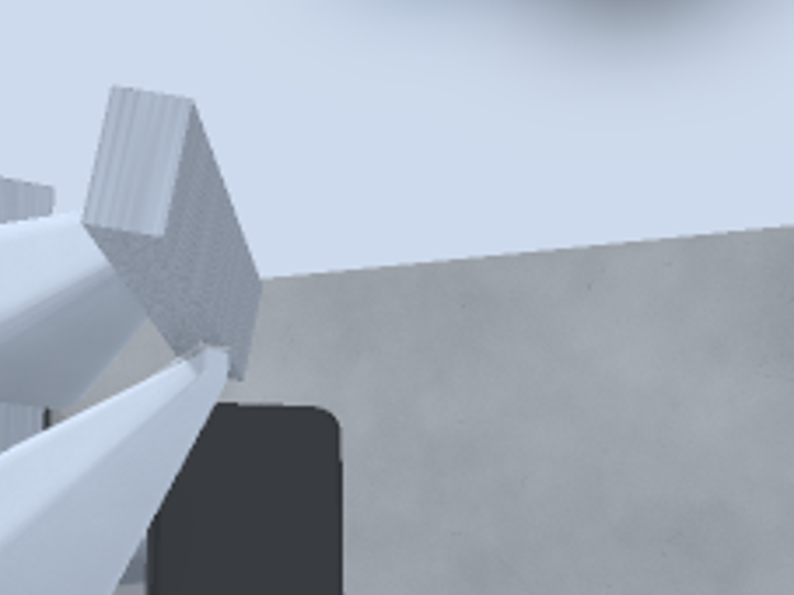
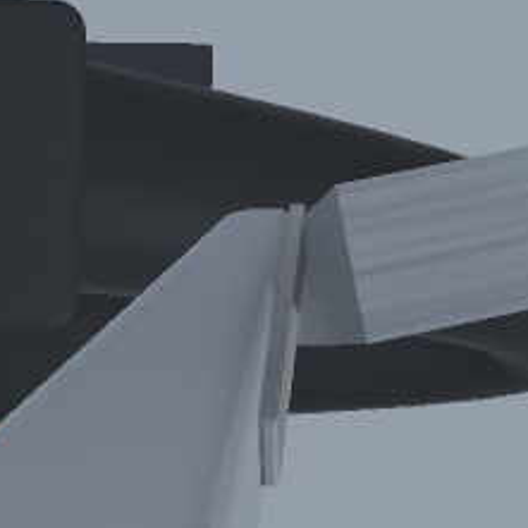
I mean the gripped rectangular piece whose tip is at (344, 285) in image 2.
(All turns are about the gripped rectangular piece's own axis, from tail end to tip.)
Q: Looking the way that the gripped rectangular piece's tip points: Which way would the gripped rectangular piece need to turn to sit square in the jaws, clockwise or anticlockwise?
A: Clockwise
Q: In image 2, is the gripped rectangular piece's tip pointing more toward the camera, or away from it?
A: Away
